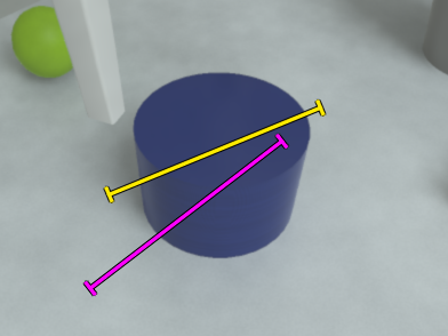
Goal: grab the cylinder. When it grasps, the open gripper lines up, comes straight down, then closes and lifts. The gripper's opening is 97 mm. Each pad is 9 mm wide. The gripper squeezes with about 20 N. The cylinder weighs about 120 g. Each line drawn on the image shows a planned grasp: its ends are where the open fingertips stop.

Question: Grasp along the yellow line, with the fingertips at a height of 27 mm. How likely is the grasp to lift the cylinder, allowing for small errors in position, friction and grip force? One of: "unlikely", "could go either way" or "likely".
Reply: likely
